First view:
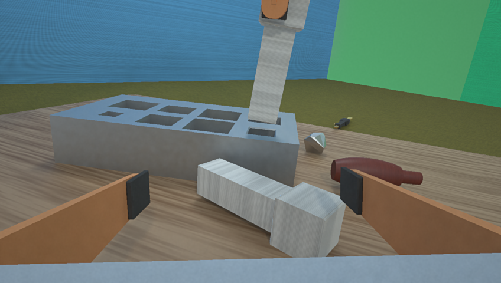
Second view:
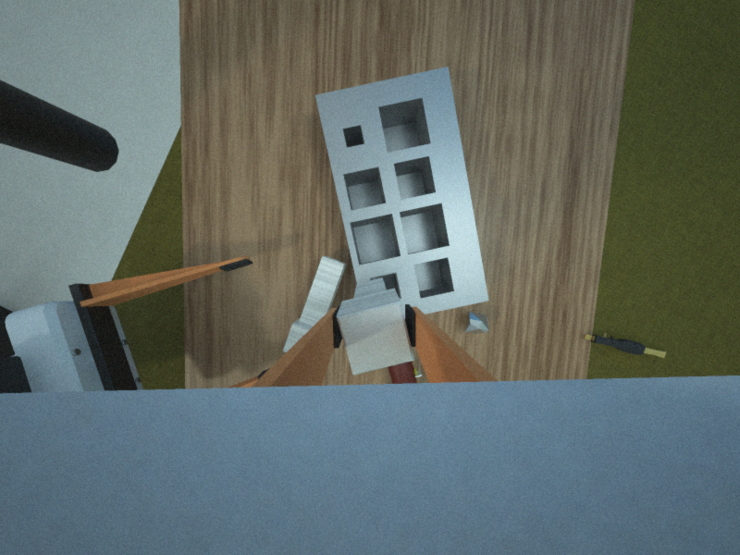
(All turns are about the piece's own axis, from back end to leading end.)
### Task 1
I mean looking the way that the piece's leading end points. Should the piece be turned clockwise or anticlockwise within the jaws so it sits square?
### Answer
Clockwise
